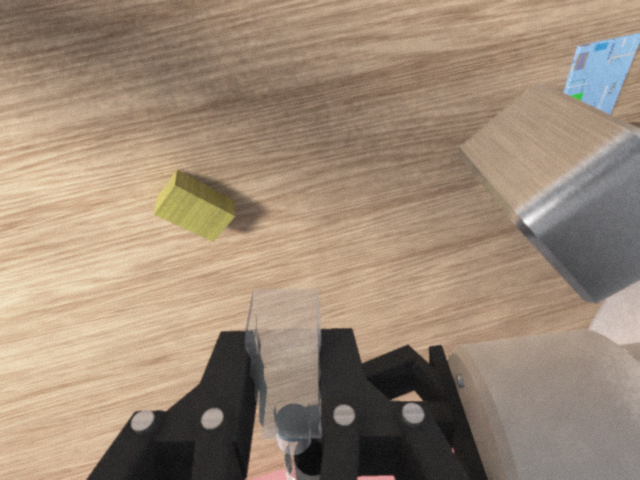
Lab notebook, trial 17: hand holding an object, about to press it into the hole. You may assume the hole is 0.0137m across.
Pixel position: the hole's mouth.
x=313, y=454
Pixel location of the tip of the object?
x=294, y=437
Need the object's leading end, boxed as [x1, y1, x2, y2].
[278, 421, 310, 454]
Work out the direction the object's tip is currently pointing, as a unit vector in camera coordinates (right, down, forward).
[0.00, 0.81, 0.58]
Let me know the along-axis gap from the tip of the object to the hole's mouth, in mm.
3 mm
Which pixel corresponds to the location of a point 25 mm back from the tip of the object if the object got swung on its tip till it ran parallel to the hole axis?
x=290, y=398
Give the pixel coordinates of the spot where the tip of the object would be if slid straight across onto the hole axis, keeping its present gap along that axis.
x=313, y=450
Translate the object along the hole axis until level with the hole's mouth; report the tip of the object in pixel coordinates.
x=294, y=441
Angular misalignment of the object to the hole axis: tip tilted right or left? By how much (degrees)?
left, 1°
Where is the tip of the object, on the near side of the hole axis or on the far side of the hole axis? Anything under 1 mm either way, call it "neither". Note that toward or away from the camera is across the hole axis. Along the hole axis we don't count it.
far side
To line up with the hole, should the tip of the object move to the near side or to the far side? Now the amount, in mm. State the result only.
near side, 5 mm
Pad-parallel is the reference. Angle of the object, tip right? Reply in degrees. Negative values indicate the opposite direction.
-1
